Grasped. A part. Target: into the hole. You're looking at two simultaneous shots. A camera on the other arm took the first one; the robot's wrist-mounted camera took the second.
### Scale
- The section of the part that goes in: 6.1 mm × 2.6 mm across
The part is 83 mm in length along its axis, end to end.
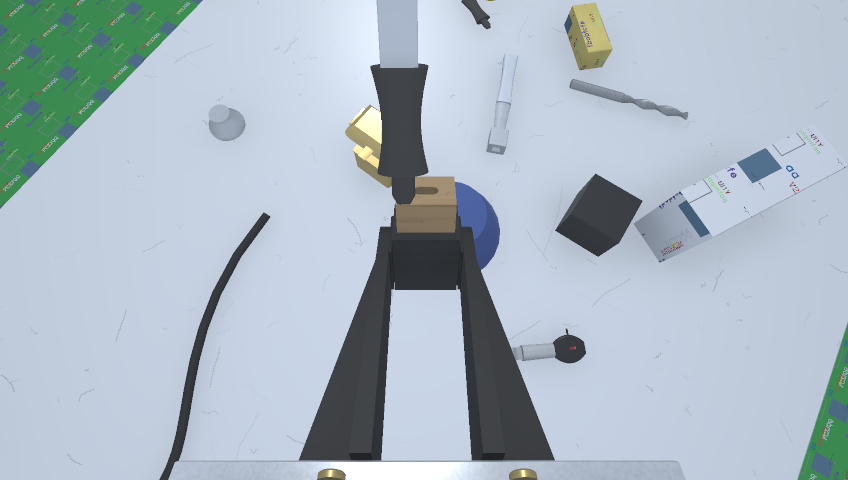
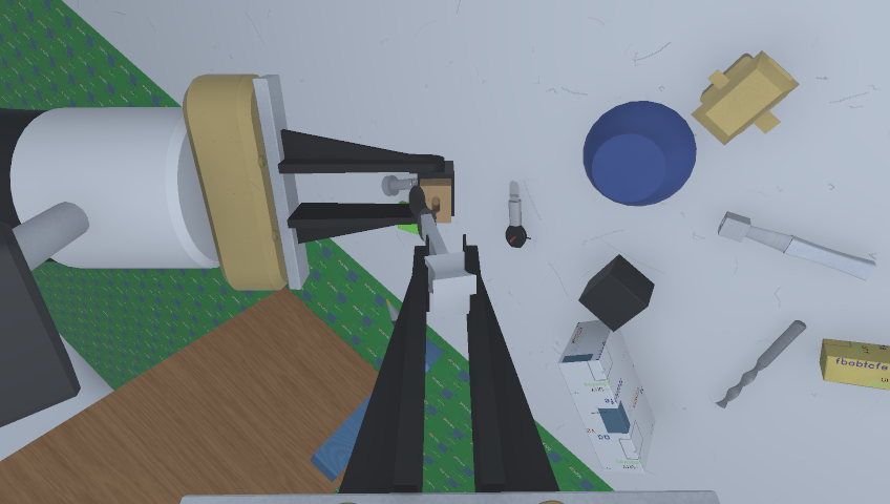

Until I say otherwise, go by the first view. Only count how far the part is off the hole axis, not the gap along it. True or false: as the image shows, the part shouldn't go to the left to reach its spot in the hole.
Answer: True
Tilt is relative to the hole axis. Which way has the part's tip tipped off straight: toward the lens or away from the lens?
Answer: Toward the lens, by 10°.
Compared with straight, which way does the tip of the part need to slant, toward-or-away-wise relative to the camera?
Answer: Away from the camera
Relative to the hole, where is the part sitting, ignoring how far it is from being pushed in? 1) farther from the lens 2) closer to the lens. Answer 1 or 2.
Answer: 2
